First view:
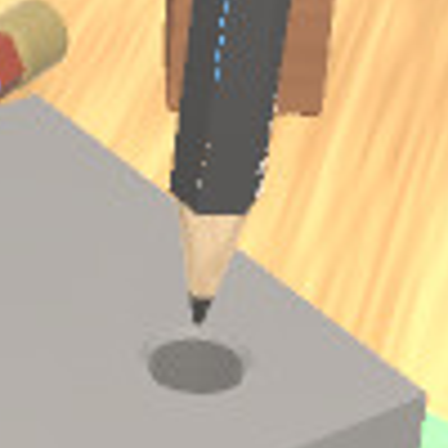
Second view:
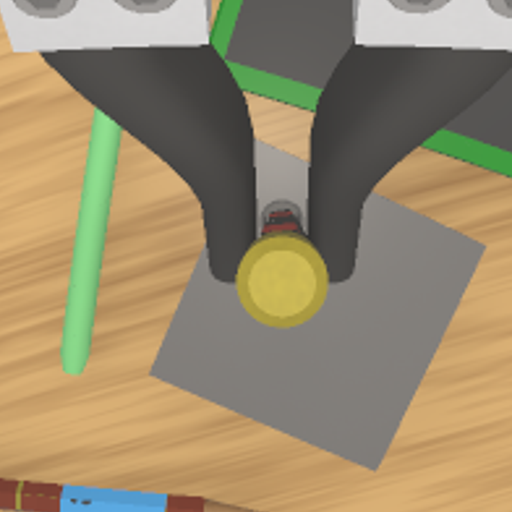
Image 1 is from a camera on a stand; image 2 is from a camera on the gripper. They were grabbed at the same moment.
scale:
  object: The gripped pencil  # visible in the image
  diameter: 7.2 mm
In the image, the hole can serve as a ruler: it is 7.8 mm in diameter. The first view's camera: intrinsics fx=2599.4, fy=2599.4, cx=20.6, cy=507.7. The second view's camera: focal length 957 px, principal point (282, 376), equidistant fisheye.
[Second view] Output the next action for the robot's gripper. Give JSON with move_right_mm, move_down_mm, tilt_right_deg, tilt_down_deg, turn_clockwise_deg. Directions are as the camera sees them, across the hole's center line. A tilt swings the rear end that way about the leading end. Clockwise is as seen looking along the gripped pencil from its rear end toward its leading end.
{"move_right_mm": 0.0, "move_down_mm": -0.1, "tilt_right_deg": 0, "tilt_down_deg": 3, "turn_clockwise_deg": 0}
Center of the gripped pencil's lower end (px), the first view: (197, 321)
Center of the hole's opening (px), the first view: (196, 359)
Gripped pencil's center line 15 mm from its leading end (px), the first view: (219, 160)
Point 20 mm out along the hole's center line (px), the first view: (214, 142)
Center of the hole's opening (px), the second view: (282, 221)
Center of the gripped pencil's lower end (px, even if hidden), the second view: (282, 223)
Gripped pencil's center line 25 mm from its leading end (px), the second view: (282, 229)
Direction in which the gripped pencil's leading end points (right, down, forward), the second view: [0.00, -0.20, 0.98]
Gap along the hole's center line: 3.6 mm
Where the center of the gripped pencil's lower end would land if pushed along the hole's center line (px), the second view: (282, 222)
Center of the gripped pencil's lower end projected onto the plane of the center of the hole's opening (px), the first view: (194, 358)
